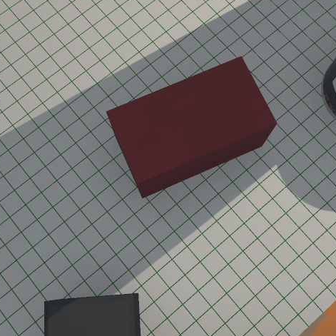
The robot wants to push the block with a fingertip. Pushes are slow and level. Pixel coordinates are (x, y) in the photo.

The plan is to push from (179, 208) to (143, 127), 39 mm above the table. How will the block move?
It slides, and turns clockwise by about 40° (seen from above).
